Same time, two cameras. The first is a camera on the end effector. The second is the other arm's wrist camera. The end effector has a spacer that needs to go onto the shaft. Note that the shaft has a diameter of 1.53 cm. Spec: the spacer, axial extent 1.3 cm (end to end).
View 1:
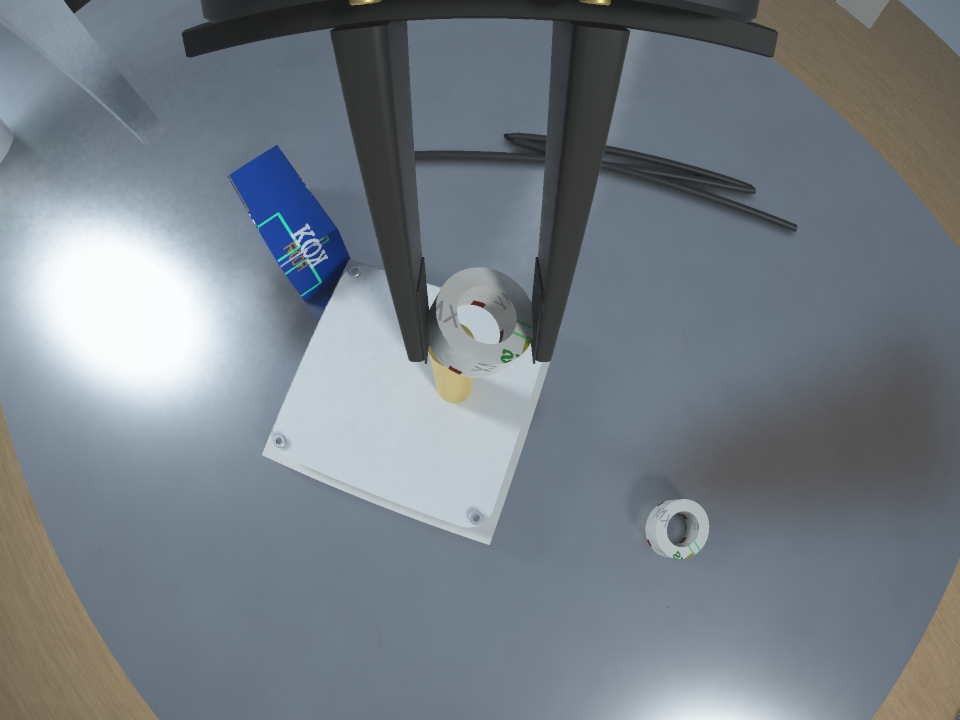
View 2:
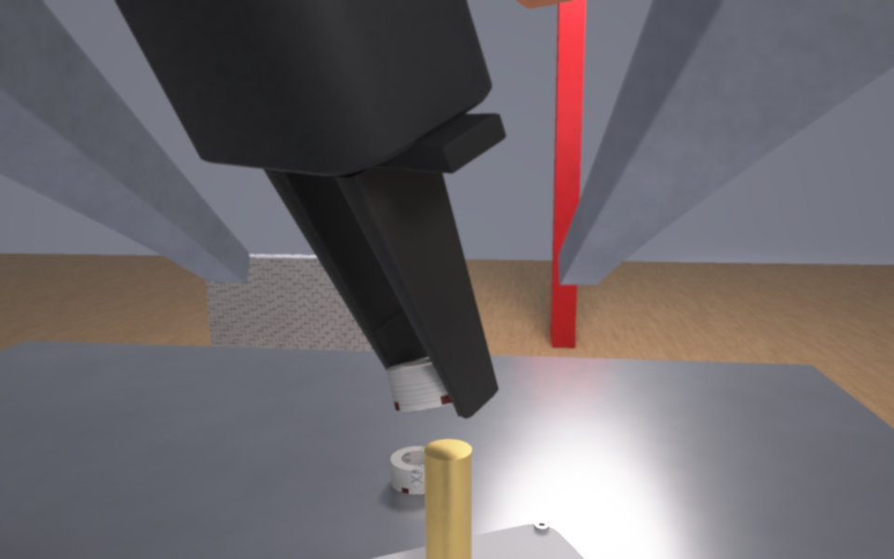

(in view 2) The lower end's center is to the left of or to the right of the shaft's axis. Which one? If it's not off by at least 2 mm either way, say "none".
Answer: left
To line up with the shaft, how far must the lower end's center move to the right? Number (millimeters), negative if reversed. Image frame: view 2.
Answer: 3.4
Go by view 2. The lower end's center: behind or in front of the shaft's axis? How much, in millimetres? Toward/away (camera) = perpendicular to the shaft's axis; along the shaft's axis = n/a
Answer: behind, 5.7 mm
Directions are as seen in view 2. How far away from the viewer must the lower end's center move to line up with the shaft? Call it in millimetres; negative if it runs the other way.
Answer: -5.7
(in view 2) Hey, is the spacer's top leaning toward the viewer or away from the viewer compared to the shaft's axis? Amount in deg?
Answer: away, 12°
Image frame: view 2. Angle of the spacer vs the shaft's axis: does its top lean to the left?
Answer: yes
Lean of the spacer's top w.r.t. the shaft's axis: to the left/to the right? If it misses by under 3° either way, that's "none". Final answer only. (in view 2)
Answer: left
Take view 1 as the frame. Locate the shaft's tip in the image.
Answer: (451, 344)
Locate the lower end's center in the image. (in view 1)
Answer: (472, 331)
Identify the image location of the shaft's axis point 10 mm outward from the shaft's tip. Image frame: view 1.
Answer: (450, 333)
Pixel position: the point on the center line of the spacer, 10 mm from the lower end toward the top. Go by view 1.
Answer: (483, 318)
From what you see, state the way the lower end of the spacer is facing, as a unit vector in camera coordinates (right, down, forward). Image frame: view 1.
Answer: [-0.32, 0.30, 0.90]
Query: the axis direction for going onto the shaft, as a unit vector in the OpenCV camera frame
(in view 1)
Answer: [-0.03, 0.30, 0.95]
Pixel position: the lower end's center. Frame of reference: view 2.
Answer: (437, 400)
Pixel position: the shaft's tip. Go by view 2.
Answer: (447, 449)
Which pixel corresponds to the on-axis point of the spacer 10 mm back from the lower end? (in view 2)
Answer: (430, 370)
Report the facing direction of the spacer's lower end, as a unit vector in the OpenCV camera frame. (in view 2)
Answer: [0.20, 0.98, -0.02]
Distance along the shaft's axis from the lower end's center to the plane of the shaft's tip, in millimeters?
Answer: 14.5 mm
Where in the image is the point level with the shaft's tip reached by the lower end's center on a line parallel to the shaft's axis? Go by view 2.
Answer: (437, 441)
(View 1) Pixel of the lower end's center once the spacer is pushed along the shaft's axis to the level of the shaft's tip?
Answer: (471, 347)
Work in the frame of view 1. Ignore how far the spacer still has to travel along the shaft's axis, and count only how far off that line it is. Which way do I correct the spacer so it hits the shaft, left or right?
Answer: left
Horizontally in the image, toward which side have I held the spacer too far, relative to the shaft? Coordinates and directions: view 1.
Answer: The right.
